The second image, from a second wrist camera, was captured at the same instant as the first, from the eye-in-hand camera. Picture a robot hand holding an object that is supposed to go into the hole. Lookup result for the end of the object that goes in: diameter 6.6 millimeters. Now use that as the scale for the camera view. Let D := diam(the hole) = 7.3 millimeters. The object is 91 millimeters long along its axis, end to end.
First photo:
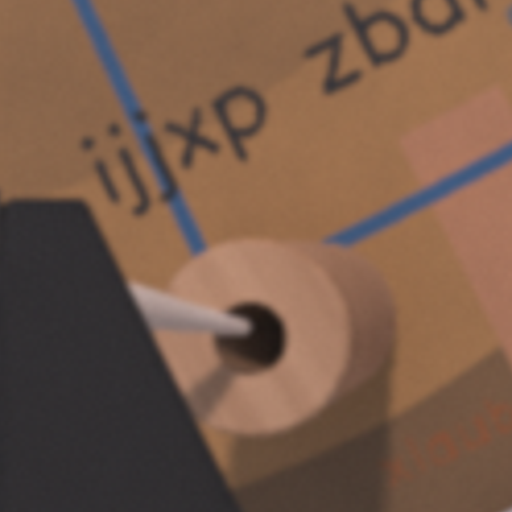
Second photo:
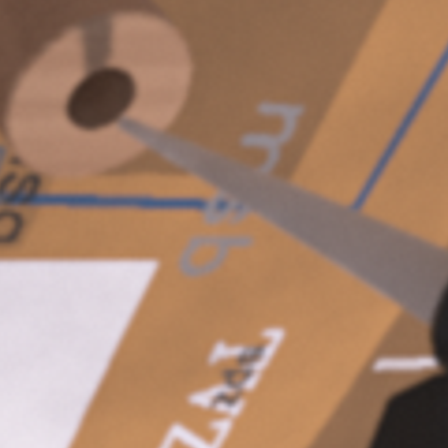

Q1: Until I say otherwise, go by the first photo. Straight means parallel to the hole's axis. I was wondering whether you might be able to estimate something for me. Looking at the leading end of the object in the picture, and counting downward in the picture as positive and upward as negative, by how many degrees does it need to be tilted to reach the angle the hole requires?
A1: -8°

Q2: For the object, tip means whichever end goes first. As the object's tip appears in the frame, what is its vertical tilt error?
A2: Tip tilted down

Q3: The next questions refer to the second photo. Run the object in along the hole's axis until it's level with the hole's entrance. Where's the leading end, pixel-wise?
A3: [109, 104]

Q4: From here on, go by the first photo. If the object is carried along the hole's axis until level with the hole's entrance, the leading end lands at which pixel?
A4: [249, 326]

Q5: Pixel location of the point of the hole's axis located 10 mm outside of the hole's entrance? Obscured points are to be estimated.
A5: [229, 344]

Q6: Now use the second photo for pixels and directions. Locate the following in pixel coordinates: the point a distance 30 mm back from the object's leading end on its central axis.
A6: [378, 254]

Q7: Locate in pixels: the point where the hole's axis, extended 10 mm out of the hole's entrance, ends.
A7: [146, 162]

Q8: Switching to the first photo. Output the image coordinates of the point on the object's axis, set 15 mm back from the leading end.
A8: [155, 311]

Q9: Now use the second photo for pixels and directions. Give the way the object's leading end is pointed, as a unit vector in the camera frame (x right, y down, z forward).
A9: [-0.77, -0.50, 0.39]

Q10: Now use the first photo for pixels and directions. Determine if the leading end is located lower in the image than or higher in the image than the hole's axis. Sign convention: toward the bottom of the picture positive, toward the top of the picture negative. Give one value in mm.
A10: -1

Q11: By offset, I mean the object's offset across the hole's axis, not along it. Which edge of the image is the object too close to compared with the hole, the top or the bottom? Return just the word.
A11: top

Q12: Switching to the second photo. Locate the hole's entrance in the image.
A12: [101, 99]

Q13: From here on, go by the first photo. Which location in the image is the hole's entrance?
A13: [250, 338]

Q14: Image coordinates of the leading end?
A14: [243, 327]

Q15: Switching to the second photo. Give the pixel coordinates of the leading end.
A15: [122, 122]
